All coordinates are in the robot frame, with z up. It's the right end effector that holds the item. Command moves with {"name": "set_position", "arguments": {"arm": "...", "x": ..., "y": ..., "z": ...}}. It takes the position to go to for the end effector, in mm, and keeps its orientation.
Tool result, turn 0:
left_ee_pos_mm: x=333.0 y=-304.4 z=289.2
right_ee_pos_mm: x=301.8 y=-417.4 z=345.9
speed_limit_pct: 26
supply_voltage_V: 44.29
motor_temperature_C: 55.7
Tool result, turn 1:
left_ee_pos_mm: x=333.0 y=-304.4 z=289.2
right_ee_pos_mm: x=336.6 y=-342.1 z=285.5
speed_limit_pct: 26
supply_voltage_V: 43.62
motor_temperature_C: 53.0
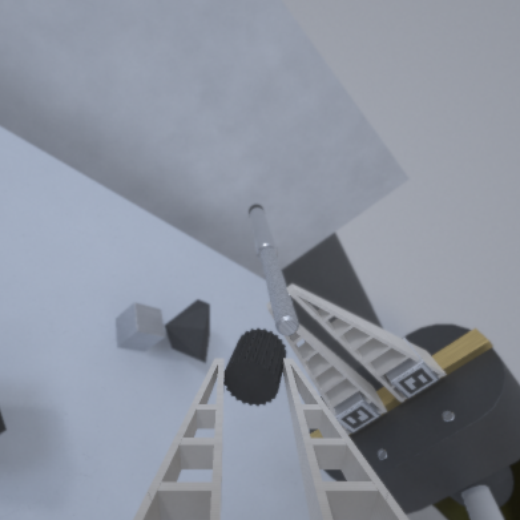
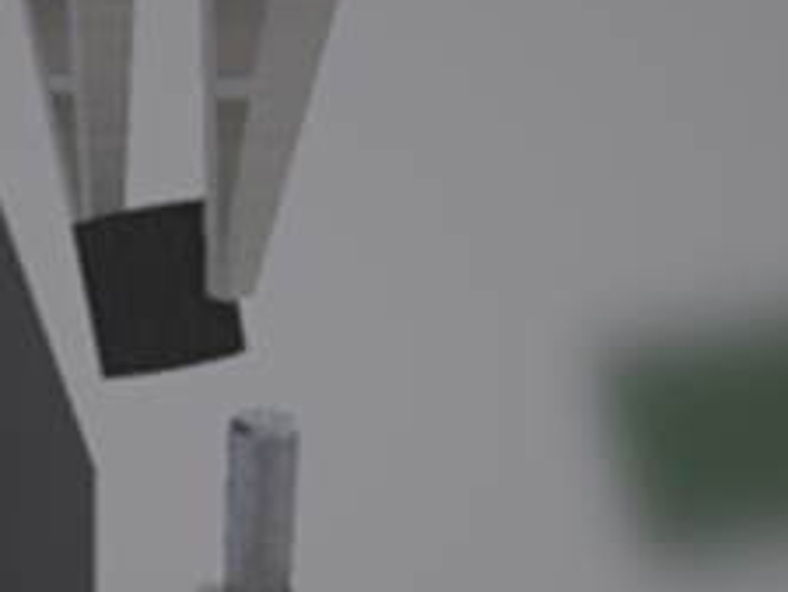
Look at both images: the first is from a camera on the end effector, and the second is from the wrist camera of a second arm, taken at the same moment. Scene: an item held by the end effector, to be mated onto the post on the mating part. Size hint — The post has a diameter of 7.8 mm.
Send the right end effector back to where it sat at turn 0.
{"name": "set_position", "arguments": {"arm": "right", "x": 301.8, "y": -417.4, "z": 345.9}}
